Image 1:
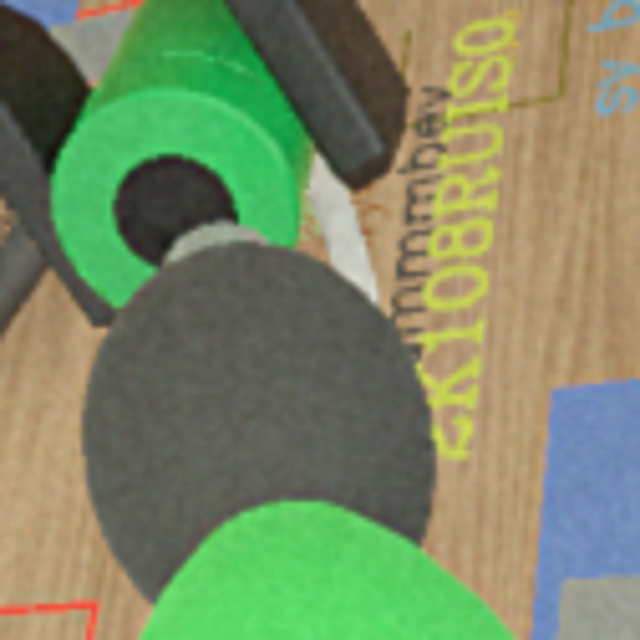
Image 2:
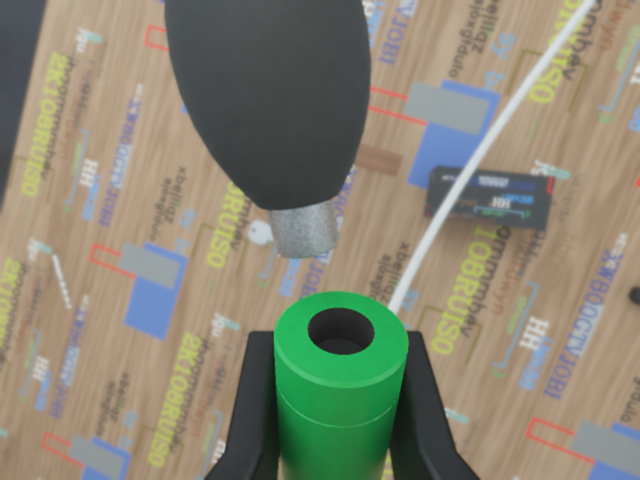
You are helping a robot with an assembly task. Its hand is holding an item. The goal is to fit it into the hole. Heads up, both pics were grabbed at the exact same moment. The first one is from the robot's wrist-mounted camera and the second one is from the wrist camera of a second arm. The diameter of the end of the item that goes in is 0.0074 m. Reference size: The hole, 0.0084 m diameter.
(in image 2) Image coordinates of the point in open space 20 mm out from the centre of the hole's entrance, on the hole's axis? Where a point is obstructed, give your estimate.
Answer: [351, 172]
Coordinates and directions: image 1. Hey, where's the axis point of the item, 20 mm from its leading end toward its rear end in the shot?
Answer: [259, 453]
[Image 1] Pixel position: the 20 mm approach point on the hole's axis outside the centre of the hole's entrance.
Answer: [122, 361]
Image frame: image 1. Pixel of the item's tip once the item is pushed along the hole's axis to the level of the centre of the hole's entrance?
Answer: [242, 204]
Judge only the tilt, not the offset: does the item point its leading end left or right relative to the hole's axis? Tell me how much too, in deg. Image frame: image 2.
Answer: 11 degrees right
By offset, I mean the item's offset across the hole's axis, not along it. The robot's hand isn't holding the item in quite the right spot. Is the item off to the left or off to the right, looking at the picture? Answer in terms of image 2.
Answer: It's off to the left.
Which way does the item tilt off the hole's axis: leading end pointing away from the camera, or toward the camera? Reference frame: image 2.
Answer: Toward
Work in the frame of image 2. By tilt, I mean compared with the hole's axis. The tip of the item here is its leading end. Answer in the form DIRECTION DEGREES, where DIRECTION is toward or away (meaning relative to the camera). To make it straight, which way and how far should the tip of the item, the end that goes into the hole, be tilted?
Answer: away 7
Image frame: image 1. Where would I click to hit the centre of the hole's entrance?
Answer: [174, 214]
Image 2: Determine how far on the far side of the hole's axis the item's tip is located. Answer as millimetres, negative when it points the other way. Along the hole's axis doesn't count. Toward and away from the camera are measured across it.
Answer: +1.6
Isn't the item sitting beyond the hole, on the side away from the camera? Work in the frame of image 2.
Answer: Yes
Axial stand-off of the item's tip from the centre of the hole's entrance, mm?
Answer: 10.8 mm
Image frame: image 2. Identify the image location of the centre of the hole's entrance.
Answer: [340, 329]
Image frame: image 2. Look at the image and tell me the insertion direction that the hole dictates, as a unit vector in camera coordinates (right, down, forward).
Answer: [-0.02, 0.88, 0.47]
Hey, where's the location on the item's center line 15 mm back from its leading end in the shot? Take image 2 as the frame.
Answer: [281, 106]
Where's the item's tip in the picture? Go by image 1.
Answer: [221, 278]
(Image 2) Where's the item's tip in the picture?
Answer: [307, 245]
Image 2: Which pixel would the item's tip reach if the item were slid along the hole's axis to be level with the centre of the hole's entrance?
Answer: [307, 318]
